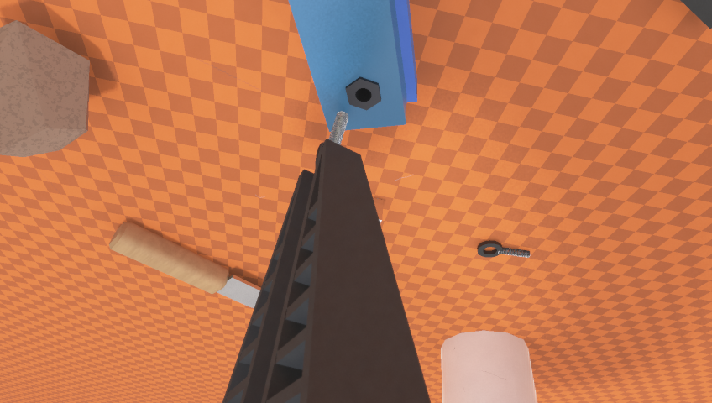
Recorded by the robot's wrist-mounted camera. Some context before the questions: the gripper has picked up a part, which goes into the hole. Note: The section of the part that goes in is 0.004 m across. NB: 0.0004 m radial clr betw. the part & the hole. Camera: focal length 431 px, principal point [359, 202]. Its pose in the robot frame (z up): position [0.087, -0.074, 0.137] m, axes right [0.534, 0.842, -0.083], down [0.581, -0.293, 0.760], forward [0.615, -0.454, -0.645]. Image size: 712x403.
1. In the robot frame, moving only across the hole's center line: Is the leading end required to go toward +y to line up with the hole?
Yes
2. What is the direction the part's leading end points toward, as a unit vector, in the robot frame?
[0.02, 0.11, -0.99]
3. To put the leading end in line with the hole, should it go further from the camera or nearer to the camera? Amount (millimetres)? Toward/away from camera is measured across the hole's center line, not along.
Nearer, 8.7 mm
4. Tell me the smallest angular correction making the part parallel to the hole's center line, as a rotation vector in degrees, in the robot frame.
[-6, 1, 0]
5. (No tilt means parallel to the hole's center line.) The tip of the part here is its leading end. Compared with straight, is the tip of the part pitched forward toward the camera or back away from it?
The tip is pitched forward toward the camera.
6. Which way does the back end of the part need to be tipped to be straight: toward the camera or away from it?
The back end needs to be tipped toward the camera.
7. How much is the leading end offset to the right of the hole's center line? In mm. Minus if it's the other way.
-5.3
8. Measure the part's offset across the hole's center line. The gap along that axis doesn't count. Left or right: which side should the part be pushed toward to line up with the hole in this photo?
right
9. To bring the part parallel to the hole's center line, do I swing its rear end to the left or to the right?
Right
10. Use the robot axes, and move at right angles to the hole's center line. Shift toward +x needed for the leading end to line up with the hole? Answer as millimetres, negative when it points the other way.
-3.2
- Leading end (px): [342, 115]
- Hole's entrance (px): [363, 95]
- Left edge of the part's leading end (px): [336, 114]
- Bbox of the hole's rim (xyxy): [355, 88, 371, 101]
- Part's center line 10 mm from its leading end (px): [335, 137]
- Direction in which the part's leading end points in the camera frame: [0.18, -0.78, 0.60]
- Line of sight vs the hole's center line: 36°
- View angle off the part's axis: 42°
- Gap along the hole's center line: 0.3 mm
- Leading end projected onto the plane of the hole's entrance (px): [342, 115]
